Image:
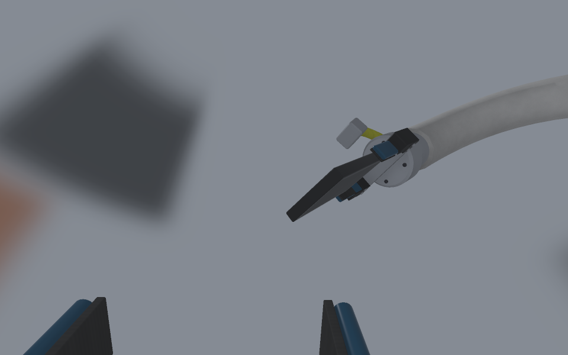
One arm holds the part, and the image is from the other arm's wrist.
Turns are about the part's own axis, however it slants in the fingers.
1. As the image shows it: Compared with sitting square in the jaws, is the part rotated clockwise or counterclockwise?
clockwise

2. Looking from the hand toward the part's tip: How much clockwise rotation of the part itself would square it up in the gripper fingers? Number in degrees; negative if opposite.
+3

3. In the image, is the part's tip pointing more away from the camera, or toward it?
toward
